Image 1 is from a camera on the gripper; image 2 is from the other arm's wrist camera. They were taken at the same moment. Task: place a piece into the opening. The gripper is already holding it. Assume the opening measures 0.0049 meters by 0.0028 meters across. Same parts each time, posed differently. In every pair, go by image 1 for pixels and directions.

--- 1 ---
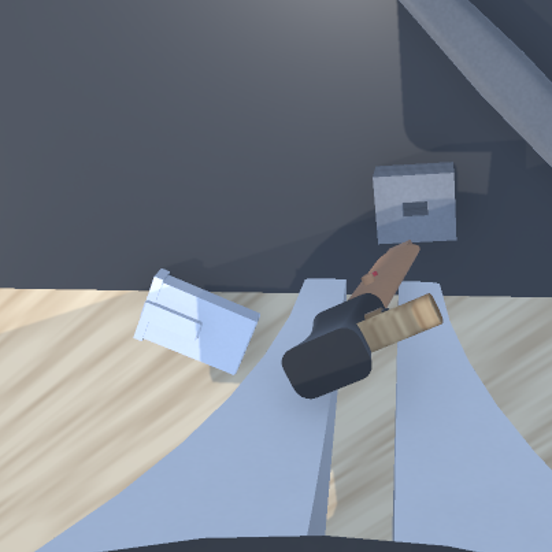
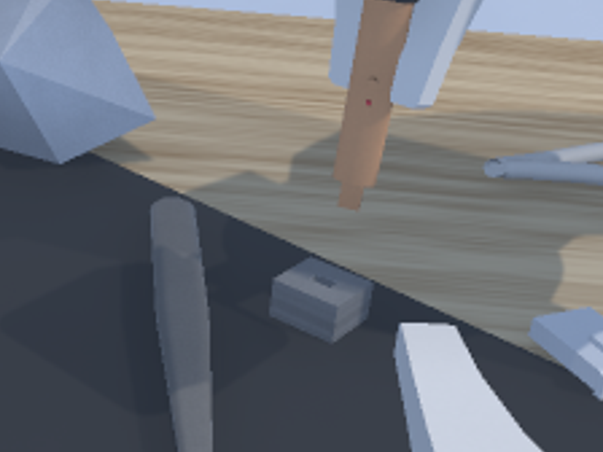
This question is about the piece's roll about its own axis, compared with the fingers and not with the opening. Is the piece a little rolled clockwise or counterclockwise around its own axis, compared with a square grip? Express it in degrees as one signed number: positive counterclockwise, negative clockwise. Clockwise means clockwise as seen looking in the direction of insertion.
+27.8

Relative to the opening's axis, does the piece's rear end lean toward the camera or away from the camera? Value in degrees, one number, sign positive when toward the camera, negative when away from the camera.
+6.2

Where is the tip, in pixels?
[402, 249]

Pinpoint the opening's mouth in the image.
[415, 209]

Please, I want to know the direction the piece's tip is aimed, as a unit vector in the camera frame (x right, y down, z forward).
[0.16, -0.32, 0.93]

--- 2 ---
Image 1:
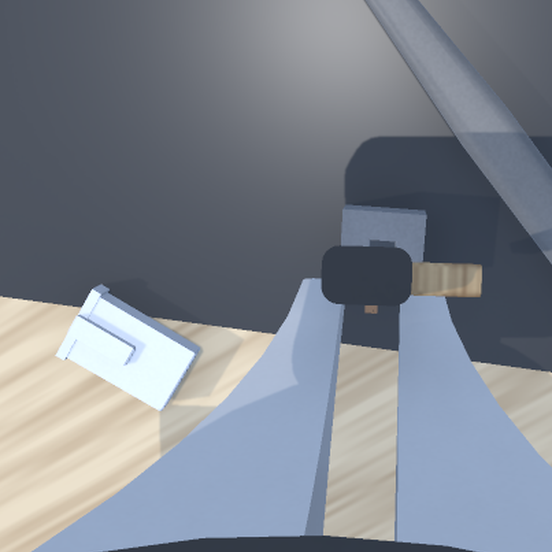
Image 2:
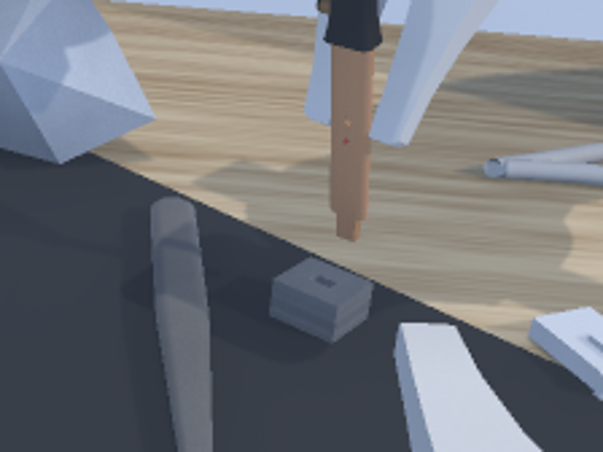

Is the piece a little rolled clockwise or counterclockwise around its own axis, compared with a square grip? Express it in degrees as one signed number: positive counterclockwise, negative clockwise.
+0.1

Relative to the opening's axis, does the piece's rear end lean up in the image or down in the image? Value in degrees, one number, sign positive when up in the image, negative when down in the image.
+12.8

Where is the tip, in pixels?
[375, 288]

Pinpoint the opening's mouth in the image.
[382, 248]

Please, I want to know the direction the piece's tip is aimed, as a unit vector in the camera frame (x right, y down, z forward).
[-0.01, -0.03, 1.00]
